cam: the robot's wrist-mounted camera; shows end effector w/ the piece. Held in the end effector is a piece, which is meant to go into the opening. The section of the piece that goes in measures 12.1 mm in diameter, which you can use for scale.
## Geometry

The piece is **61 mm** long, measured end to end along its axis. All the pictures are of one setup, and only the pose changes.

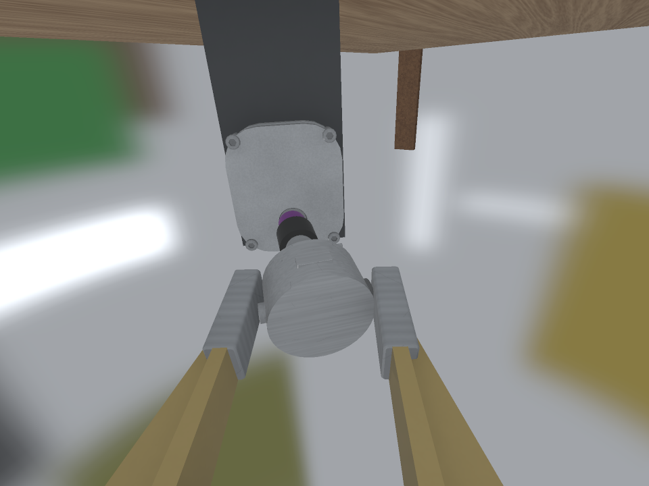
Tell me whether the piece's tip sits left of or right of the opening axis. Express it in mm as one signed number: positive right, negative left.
-0.7
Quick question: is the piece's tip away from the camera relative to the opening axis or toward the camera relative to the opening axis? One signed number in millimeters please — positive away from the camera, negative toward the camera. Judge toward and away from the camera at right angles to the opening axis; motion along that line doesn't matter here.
-6.1
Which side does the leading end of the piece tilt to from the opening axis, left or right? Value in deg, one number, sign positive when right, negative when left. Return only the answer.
-9
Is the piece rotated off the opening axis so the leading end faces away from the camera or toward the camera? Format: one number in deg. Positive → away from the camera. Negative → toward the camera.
-4
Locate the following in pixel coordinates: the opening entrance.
[293, 221]

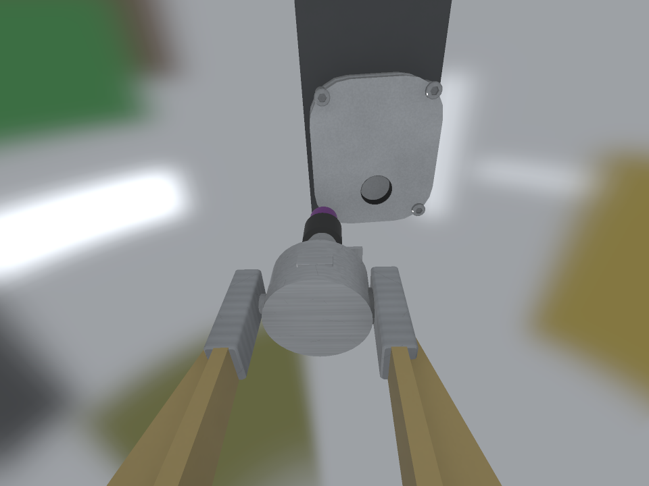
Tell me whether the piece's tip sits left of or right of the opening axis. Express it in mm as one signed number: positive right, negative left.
-25.8
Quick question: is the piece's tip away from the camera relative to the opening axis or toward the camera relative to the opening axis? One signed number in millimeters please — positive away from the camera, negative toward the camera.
3.4
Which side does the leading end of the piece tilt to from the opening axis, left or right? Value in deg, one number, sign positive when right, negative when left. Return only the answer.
4
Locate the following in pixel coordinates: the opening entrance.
[376, 190]

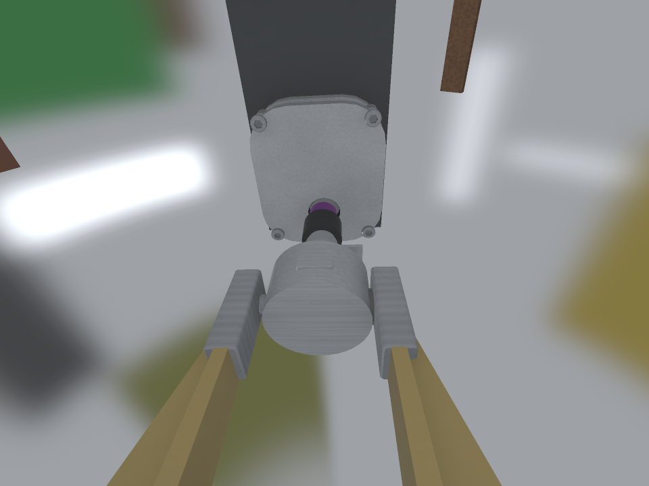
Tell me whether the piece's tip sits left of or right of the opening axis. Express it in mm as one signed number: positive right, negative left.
-0.3
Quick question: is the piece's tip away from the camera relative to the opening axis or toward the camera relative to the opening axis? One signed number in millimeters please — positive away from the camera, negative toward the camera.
0.0
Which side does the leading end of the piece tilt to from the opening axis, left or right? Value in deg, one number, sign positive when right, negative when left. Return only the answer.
0
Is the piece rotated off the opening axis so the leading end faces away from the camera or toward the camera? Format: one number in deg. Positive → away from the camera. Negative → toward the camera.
0
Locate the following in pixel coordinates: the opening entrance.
[324, 212]

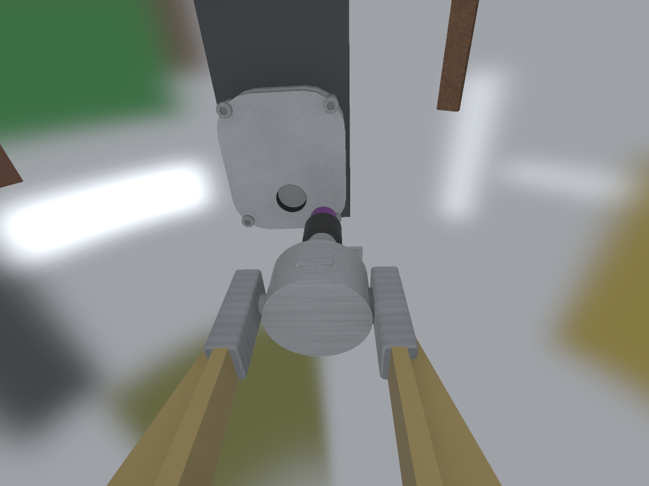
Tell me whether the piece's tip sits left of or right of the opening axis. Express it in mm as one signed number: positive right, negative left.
16.0
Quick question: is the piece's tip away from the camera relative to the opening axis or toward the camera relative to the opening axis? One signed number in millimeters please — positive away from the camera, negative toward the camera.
2.0
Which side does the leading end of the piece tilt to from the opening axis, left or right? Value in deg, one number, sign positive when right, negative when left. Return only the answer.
0
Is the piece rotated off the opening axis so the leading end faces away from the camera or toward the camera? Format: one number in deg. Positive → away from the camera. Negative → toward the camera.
0
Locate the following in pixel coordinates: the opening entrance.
[291, 198]

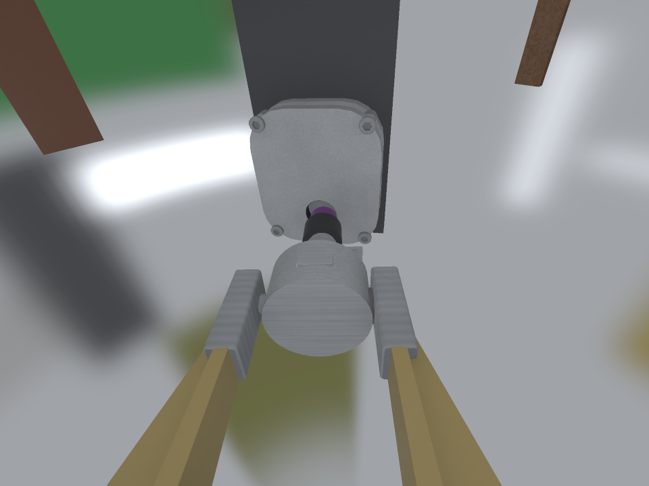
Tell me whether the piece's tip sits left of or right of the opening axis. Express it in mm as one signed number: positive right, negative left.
1.8
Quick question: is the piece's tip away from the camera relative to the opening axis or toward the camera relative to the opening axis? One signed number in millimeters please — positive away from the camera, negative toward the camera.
0.4
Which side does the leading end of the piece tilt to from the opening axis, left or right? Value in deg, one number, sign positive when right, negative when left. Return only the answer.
-8
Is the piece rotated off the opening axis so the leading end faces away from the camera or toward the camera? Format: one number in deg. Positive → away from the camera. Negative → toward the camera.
8
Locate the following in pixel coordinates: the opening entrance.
[321, 214]

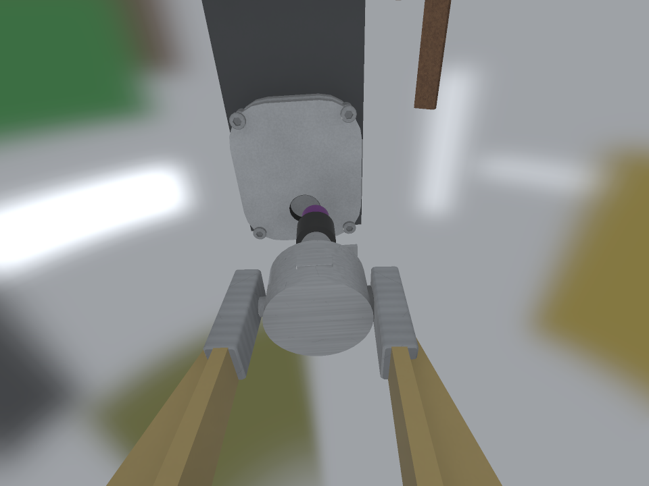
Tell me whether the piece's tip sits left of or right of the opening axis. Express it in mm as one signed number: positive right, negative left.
4.6
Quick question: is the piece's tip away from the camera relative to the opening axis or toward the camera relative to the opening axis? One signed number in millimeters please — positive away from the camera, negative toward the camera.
1.4
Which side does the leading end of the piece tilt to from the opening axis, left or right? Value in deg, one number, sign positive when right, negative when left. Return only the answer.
0
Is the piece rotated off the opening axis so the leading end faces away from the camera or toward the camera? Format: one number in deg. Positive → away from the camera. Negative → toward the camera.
-1
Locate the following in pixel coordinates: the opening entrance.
[305, 209]

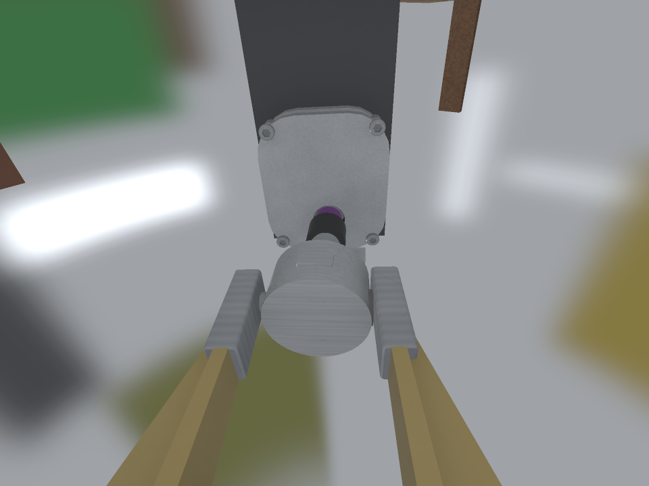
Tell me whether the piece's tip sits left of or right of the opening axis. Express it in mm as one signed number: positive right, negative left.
-0.1
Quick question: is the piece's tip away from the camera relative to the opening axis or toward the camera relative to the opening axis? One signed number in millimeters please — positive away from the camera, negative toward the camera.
-1.6
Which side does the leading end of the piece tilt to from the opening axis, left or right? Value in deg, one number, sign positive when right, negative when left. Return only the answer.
2
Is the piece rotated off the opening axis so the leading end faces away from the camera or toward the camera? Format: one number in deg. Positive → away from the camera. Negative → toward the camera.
0
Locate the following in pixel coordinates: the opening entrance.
[329, 219]

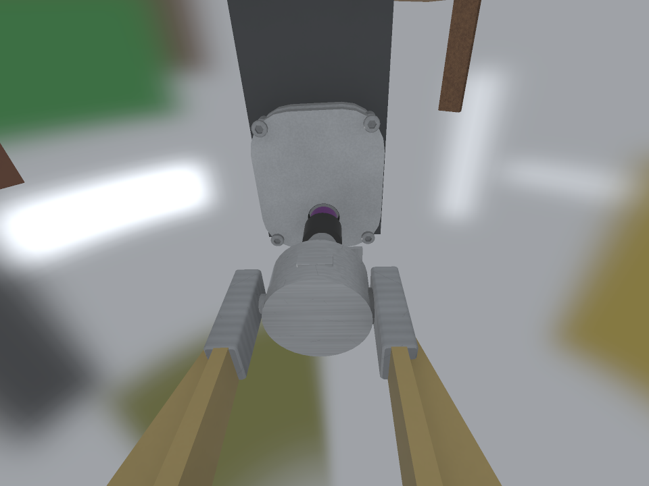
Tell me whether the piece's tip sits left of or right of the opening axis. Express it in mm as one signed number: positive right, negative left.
0.0
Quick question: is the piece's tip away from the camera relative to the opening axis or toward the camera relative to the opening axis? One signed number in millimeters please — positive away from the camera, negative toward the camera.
0.0
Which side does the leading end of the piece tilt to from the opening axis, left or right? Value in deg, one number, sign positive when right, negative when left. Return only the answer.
0
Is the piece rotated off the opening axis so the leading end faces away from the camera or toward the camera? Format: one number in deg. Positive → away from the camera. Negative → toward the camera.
0
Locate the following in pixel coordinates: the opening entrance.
[323, 217]
